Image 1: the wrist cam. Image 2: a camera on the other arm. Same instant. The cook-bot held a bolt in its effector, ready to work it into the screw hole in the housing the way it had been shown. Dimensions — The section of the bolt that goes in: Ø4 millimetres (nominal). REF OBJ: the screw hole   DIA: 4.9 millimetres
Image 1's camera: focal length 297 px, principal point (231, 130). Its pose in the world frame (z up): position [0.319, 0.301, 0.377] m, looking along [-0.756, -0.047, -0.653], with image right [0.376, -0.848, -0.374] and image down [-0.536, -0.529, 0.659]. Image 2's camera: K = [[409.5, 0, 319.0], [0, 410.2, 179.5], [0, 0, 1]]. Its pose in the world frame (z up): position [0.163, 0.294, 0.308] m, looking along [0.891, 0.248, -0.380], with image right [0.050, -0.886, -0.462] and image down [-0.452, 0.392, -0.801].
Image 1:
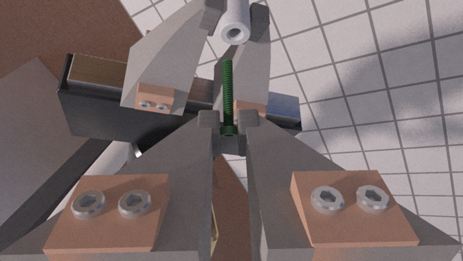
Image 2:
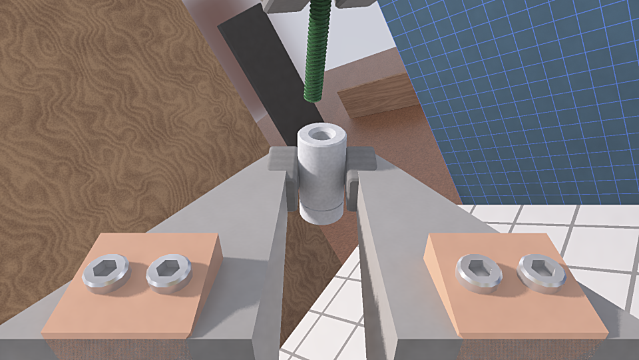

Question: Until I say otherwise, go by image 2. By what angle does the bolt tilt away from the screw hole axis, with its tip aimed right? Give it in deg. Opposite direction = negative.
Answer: -5

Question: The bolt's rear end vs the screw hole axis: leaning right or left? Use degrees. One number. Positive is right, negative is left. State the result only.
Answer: 5

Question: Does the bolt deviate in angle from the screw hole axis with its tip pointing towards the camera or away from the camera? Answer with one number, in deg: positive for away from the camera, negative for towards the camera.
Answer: 12

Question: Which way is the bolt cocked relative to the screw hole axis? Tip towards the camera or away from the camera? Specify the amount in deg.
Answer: away, 12°

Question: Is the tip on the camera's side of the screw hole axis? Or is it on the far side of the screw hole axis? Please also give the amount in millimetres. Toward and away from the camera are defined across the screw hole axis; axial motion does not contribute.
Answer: camera's side, 3 mm
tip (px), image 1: (227, 61)
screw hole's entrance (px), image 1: (235, 34)
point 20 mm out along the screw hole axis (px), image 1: (236, 78)
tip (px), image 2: (312, 97)
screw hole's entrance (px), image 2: (322, 133)
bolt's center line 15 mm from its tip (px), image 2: (318, 31)
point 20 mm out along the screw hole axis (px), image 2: (322, 48)
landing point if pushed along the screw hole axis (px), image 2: (313, 140)
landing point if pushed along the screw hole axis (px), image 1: (227, 39)

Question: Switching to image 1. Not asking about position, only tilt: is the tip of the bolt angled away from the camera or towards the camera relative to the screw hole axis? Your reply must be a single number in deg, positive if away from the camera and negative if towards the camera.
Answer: -12

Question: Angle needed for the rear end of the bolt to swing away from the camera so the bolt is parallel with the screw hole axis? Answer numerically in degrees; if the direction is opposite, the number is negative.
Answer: -12
